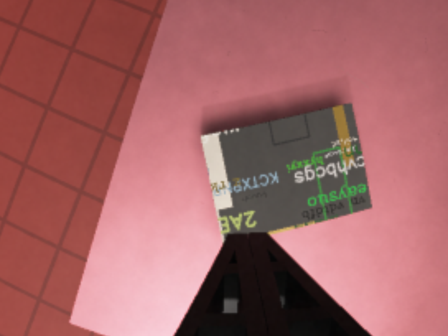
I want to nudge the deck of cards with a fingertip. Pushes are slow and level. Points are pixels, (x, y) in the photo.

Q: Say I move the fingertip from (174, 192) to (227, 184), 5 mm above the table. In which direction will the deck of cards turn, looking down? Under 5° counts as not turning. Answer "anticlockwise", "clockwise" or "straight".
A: straight
